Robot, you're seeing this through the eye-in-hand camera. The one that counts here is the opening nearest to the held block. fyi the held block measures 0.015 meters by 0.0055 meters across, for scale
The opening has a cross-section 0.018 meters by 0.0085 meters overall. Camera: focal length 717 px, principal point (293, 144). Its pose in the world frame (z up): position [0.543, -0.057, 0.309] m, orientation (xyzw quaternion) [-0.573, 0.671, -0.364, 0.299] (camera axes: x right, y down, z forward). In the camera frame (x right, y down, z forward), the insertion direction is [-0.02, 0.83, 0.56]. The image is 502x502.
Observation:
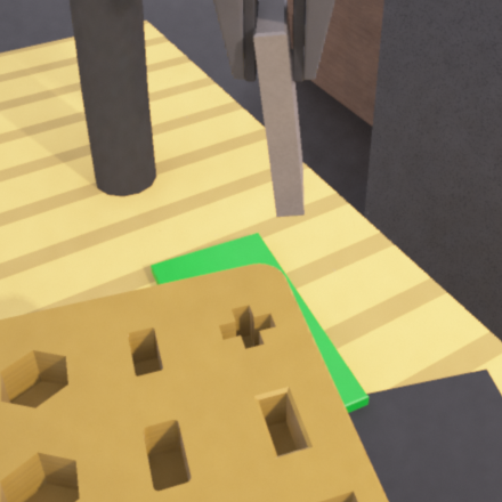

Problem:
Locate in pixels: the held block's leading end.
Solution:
(290, 194)

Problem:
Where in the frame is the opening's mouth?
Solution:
(282, 420)

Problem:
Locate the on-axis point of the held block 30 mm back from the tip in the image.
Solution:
(276, 63)

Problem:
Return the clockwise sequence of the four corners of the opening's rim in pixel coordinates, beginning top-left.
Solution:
(257, 398), (286, 390), (308, 444), (277, 454)

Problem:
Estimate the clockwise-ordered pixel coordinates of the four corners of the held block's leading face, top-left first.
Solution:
(279, 174), (301, 173), (302, 215), (278, 217)

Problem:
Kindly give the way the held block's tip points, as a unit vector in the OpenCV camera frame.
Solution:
[0.08, 0.83, 0.55]

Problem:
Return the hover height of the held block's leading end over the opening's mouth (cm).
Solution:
8.04 cm

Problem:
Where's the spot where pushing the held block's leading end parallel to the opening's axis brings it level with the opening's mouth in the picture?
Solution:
(286, 433)

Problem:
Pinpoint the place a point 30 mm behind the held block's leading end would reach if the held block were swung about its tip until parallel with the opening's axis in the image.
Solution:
(292, 62)

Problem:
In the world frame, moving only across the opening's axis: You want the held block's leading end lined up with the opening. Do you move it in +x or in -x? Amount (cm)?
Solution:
+x, 0.39 cm

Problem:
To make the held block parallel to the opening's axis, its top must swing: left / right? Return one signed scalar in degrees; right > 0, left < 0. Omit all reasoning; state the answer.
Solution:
6

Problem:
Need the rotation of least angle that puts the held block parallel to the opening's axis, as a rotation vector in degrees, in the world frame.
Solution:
[6, -1, 0]

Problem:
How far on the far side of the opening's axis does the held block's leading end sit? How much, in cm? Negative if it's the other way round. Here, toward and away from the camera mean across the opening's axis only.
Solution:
-0.37

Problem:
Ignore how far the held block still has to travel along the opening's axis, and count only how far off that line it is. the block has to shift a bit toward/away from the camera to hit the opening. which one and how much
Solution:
away, 3.7 mm

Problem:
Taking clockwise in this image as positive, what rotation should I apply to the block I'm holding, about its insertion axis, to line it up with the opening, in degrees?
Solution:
-19°

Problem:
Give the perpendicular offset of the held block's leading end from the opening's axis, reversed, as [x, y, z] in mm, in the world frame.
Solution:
[3.9, 0.5, 0.0]
